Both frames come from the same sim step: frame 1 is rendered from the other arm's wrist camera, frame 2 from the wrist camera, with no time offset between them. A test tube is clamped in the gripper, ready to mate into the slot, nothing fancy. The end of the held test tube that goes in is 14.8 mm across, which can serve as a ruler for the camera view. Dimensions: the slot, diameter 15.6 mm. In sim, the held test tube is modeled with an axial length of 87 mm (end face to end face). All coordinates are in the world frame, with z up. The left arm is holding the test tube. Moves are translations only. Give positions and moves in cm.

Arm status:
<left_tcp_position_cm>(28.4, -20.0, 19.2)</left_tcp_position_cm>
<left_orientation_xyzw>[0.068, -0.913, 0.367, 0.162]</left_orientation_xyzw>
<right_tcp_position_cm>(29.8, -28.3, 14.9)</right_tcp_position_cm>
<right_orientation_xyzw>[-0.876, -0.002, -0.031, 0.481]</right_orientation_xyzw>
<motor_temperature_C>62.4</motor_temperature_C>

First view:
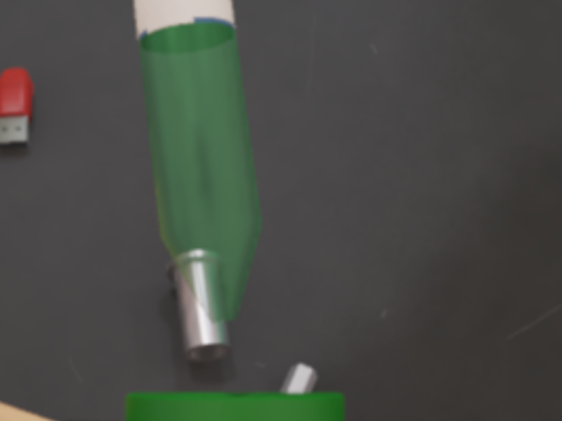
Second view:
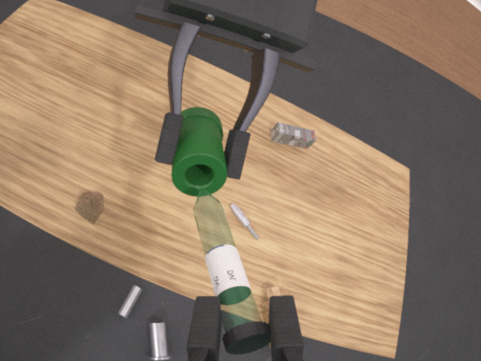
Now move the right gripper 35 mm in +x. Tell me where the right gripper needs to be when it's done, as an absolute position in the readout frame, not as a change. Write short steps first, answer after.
Now at (29.8, -28.3, 14.9)
Move by (3.5, 0.0, 0.0)
x: 29.8 + 3.5 = 33.3
y: -28.3 + 0.0 = -28.3
z: 14.9 + 0.0 = 14.9
So: (33.3, -28.3, 14.9)
